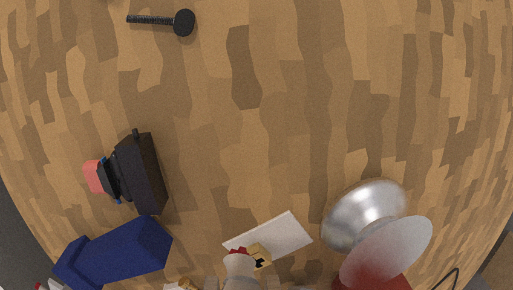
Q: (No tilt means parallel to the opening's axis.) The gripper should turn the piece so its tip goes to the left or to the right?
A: So the tip goes to the right.
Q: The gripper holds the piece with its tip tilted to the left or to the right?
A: The tip is tilted to the left.
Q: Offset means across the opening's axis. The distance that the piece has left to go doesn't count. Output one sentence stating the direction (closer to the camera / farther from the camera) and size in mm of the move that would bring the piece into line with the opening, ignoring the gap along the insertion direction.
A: Move it 12.9 mm farther from the camera.
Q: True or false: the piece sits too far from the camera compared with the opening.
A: False
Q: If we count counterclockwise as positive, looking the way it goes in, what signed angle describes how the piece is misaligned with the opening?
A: 29°
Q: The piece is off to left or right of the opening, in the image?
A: Left
